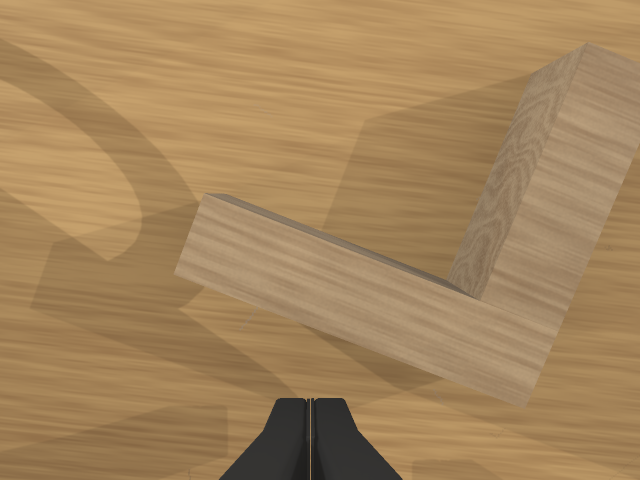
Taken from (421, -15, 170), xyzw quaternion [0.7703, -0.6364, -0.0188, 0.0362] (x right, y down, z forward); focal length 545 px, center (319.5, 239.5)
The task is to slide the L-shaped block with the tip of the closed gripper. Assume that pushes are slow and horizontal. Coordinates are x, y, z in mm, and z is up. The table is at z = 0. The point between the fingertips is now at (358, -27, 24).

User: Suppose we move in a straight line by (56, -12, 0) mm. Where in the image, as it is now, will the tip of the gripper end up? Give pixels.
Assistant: (392, 238)

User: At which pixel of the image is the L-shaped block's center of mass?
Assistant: (437, 249)

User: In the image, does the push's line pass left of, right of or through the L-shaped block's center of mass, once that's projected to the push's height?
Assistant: Left of it

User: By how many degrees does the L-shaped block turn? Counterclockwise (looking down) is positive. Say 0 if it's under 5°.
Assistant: -14
